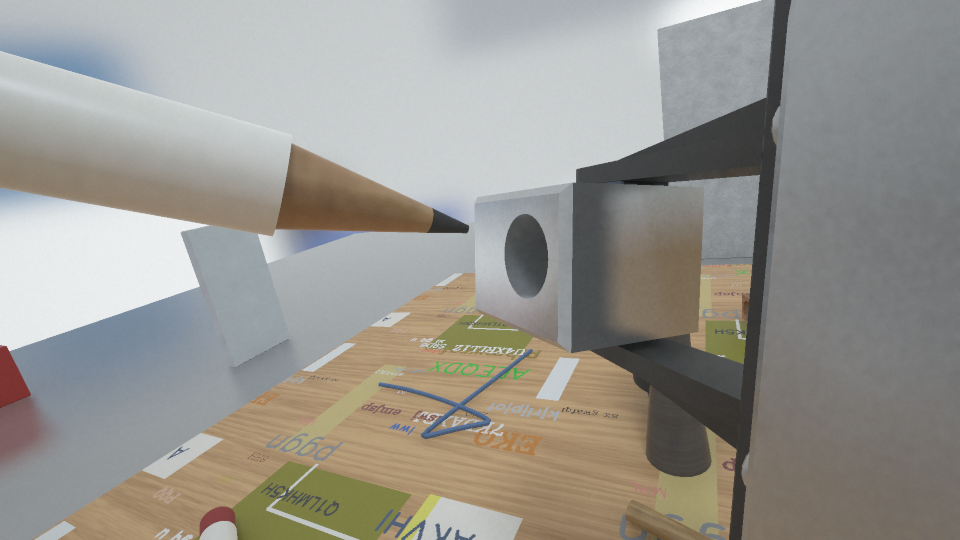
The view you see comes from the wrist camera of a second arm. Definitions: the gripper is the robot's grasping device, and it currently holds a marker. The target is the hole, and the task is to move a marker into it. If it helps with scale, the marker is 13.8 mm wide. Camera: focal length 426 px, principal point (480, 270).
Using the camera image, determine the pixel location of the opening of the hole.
(524, 256)
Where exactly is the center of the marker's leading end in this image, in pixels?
(467, 229)
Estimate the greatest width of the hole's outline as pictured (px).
85 px
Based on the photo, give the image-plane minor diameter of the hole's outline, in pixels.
43 px
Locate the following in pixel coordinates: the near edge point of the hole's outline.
(548, 257)
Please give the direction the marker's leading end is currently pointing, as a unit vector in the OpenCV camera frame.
[0.86, 0.16, 0.48]
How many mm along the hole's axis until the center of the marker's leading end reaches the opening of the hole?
10.5 mm
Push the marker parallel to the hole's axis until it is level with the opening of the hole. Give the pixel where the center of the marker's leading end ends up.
(521, 228)
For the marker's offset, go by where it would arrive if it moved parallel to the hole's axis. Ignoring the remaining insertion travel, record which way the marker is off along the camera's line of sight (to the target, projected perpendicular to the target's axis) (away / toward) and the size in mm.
Away, 0.8 mm
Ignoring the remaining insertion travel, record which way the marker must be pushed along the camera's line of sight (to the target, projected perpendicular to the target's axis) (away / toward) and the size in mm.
Toward, 0.8 mm
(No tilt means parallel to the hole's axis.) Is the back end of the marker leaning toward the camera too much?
Yes
